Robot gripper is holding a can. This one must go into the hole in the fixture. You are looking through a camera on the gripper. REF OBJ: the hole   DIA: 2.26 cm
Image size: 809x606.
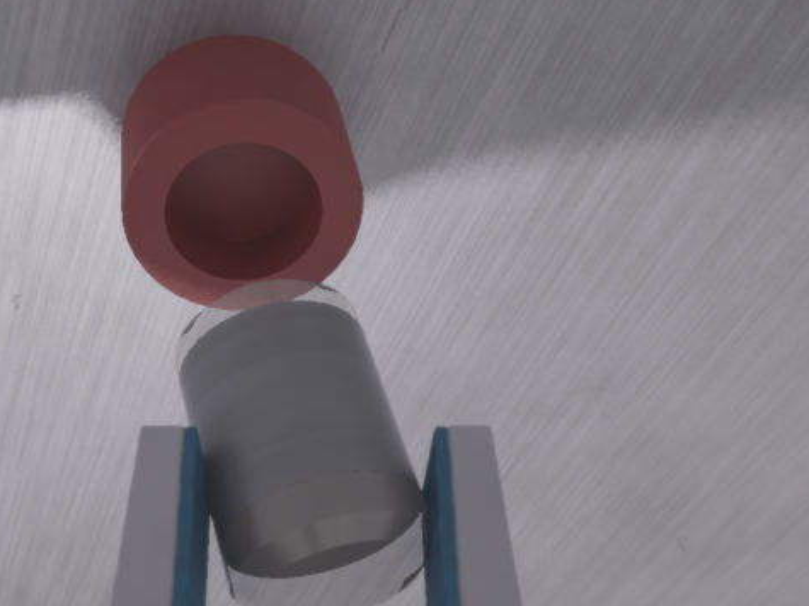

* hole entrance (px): (244, 215)
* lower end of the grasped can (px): (263, 332)
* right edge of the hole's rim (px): (322, 204)
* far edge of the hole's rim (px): (253, 279)
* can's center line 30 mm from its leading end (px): (332, 560)
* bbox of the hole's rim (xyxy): [164, 142, 322, 280]
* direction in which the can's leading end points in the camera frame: [-0.25, -0.84, 0.48]
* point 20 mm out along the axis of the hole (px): (256, 300)

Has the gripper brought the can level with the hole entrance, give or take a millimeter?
no
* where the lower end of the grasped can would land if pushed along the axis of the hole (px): (240, 171)

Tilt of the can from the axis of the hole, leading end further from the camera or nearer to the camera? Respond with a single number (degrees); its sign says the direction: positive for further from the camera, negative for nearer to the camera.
-13

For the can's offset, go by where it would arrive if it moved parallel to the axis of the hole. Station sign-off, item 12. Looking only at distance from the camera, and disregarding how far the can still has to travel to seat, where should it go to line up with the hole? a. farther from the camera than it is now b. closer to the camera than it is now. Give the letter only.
a

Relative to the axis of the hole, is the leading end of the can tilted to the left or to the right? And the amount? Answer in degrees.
left, 7 deg

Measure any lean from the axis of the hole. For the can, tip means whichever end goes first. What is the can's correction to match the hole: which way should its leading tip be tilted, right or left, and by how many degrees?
Right, 7 degrees
